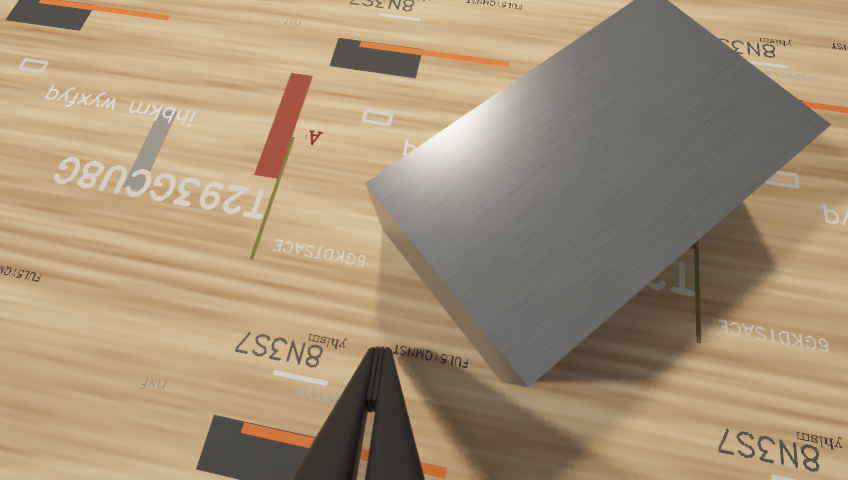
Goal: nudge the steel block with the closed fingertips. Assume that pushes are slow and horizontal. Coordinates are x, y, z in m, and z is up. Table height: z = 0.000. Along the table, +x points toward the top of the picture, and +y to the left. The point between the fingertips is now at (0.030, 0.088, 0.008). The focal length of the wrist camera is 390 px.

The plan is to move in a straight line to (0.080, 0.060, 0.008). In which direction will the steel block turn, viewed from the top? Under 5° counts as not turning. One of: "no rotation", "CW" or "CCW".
CW
